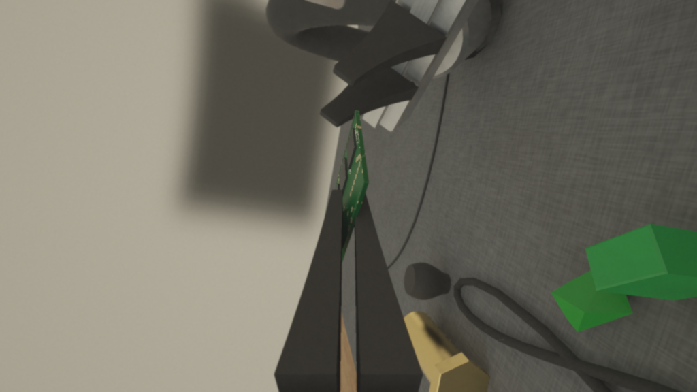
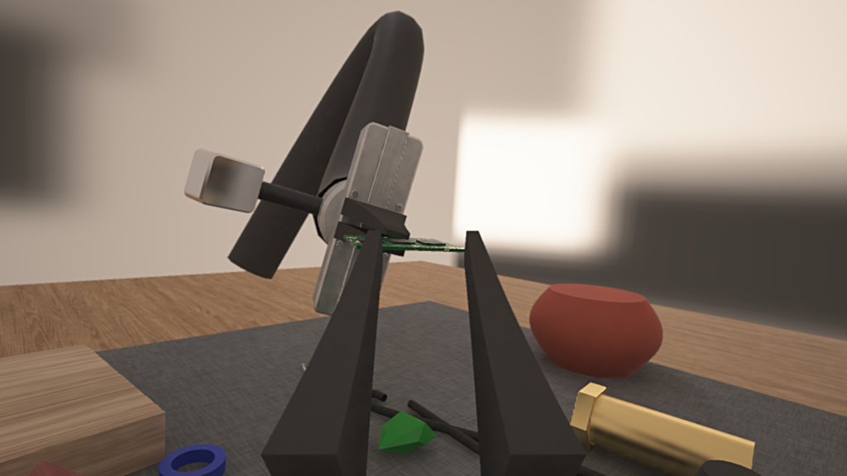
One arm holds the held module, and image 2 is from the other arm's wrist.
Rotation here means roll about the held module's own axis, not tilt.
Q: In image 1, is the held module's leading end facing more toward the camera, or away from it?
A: away
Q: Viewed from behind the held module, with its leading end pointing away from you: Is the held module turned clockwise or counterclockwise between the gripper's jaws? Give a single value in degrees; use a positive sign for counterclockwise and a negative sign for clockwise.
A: -13.1
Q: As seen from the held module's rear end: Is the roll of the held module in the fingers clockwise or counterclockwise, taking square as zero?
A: clockwise
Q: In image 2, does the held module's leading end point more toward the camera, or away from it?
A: toward
